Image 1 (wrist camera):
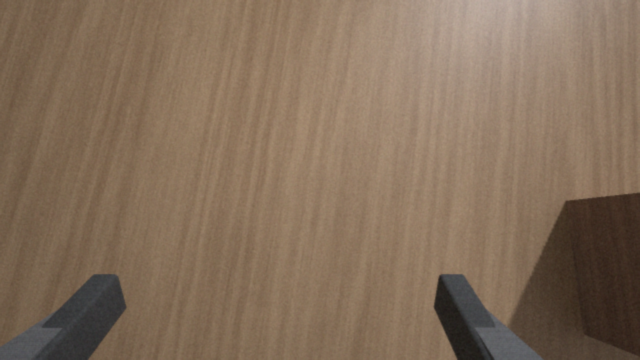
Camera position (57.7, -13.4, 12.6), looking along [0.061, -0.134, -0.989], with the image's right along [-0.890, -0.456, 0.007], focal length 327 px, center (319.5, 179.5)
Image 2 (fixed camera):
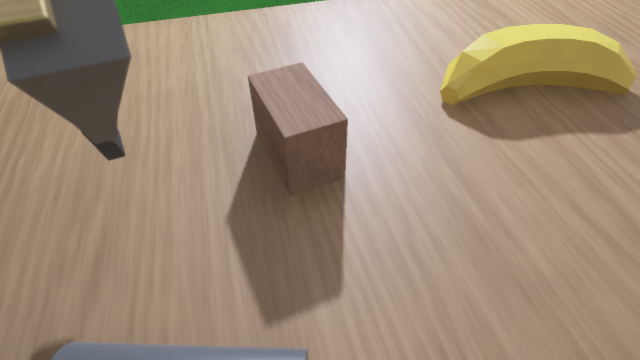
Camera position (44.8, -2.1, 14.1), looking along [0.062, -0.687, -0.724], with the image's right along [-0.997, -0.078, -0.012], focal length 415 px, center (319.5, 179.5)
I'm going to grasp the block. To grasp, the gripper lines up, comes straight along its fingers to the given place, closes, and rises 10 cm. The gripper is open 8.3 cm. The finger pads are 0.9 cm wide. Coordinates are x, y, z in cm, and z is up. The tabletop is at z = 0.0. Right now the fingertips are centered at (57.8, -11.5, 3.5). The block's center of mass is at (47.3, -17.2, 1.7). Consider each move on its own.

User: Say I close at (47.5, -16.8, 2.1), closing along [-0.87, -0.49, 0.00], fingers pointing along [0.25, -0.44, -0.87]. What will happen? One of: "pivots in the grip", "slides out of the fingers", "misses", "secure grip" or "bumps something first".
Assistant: secure grip

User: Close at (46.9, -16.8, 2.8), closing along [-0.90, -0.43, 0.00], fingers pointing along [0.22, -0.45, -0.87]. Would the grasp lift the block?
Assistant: Yes.

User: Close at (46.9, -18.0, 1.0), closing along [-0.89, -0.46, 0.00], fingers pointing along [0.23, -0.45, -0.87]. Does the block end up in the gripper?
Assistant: Yes.

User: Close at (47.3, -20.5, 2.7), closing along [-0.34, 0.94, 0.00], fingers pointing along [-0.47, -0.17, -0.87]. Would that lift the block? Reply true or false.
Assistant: false

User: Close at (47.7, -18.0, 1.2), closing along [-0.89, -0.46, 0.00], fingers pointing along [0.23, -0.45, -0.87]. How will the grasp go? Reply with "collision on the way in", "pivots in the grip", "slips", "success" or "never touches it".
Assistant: success

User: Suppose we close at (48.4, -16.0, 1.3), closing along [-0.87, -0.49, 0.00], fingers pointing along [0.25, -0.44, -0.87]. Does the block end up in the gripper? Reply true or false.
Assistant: true

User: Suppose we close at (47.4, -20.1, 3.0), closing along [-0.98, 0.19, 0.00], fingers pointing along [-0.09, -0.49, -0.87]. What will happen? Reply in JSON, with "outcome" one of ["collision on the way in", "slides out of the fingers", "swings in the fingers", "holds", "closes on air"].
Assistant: {"outcome": "slides out of the fingers"}

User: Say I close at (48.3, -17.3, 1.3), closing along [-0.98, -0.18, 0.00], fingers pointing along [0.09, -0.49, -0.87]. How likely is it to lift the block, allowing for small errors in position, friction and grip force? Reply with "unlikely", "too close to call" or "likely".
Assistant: likely
